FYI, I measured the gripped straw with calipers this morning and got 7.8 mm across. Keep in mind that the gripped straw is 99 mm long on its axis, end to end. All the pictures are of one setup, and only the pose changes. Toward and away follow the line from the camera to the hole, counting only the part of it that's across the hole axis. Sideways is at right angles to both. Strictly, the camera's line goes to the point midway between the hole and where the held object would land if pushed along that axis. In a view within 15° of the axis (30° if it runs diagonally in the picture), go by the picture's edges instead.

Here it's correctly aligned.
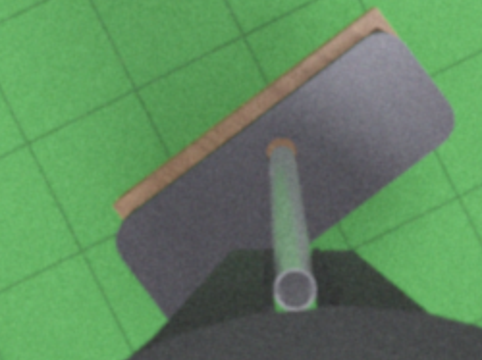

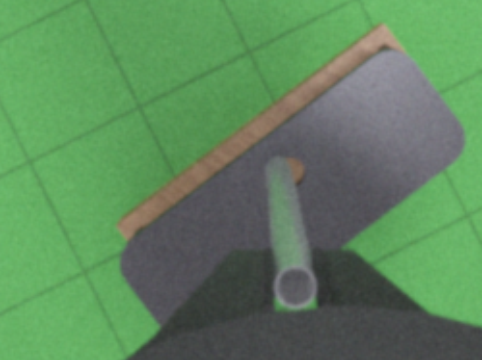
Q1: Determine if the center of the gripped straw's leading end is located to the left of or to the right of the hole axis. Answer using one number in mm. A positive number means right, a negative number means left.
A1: -3.5
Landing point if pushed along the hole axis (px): (278, 167)
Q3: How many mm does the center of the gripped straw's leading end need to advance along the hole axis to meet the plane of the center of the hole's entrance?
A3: Hard to tell from nearly end-on: about 0 to 26 mm. A look from the side would settle it.

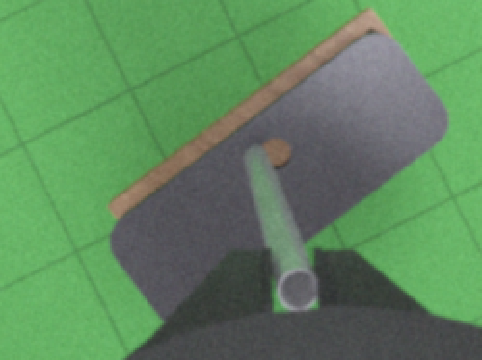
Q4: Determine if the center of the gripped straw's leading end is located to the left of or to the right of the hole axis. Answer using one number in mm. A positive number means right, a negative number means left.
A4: -6.2
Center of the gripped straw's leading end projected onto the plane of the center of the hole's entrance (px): (256, 152)
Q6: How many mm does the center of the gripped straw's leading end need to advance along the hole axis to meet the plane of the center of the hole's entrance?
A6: Hard to tell from nearly end-on: about 4 to 31 mm. A look from the side would settle it.

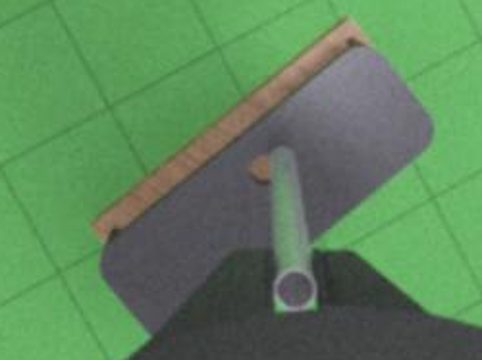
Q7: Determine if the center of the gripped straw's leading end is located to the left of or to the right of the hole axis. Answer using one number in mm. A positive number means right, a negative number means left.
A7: 6.2
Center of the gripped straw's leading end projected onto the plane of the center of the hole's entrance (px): (280, 152)
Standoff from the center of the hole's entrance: 6.9 mm

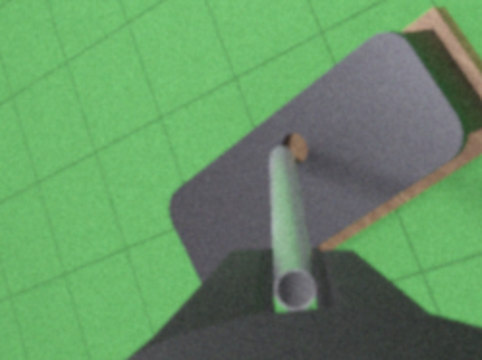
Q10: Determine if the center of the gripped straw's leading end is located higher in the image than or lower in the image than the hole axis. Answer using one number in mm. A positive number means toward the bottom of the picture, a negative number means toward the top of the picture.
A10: 1.8
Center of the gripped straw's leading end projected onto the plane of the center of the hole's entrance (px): (294, 154)
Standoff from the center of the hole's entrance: 6.9 mm

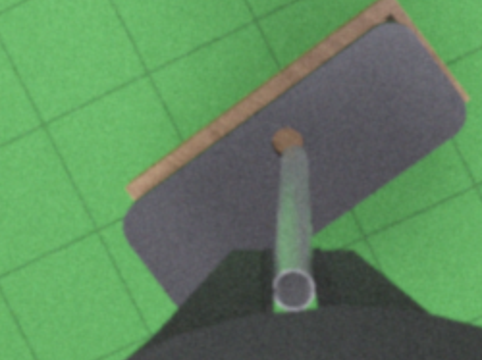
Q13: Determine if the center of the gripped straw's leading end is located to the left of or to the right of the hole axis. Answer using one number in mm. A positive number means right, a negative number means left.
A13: 2.7
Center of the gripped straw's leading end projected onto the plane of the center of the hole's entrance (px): (294, 154)
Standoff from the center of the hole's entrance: 3.0 mm

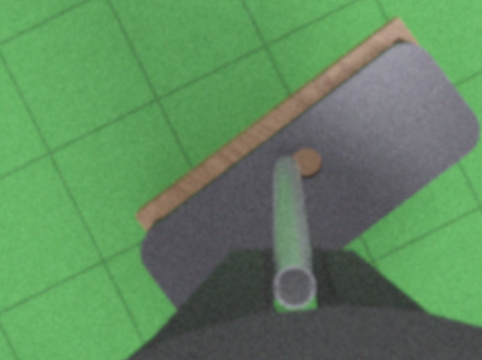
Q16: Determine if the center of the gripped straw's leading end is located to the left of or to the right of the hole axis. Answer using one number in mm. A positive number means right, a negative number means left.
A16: -6.6
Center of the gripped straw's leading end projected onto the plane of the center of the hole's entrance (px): (286, 164)
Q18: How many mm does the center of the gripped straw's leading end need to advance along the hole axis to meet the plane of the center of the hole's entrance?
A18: Hard to tell from nearly end-on: about 3 to 30 mm. A look from the side would settle it.

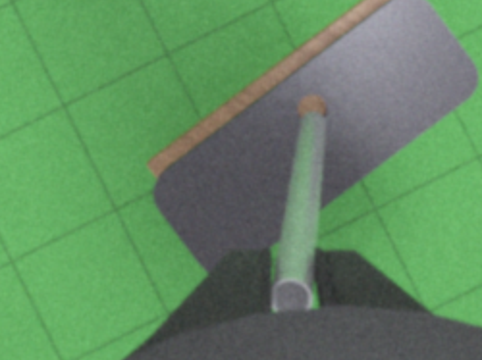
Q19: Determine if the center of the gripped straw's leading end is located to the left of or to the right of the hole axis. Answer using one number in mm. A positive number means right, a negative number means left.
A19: -0.9
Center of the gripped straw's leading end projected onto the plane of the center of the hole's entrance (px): (309, 112)
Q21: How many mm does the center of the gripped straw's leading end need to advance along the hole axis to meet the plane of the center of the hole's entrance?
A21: Hard to tell from nearly end-on: about 15 to 43 mm. A look from the side would settle it.
